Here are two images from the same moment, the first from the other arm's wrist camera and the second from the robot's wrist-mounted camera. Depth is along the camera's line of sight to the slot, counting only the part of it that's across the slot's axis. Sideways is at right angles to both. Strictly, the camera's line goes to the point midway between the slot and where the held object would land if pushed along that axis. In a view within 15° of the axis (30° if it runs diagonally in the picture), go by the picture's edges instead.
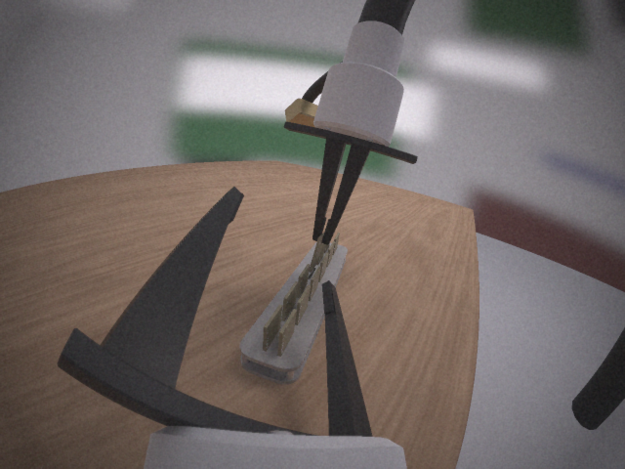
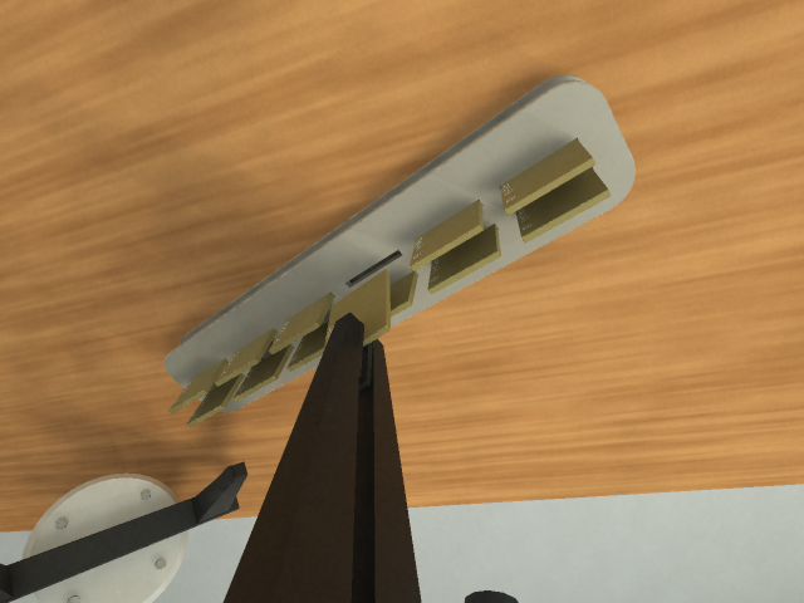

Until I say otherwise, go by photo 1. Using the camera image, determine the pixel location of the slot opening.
(311, 273)

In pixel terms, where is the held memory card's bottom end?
(312, 267)

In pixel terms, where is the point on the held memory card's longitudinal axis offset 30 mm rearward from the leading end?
(321, 236)

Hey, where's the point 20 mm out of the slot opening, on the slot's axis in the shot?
(314, 254)

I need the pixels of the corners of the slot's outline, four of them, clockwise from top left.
(314, 267), (316, 268), (309, 279), (306, 279)

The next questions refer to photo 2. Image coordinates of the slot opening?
(373, 269)

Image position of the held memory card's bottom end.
(360, 289)

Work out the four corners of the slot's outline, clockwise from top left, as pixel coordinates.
(345, 283), (398, 249), (402, 255), (349, 288)

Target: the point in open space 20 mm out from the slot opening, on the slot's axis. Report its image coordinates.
(361, 300)

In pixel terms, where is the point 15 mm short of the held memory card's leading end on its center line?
(357, 314)

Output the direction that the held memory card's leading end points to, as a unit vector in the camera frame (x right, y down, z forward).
[-0.03, -0.57, 0.82]

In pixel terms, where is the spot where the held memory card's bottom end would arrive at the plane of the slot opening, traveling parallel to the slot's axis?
(365, 277)

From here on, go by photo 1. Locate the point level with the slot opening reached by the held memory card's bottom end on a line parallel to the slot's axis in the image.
(311, 275)

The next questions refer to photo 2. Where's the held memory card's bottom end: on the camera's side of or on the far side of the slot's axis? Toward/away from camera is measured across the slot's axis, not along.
far side

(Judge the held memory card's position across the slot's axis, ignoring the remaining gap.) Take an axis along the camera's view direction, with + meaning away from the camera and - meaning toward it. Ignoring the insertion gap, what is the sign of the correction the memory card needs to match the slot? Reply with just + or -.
-

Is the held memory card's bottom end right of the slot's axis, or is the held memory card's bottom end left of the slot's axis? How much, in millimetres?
left, 1.6 mm

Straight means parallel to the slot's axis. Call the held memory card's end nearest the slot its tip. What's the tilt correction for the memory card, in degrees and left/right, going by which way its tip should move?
8.6° right

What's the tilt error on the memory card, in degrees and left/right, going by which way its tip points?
8.6° left

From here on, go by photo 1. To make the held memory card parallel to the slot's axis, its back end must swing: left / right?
left

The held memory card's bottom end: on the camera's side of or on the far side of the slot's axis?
camera's side

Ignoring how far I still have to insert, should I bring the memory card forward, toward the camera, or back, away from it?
I should bring it back.
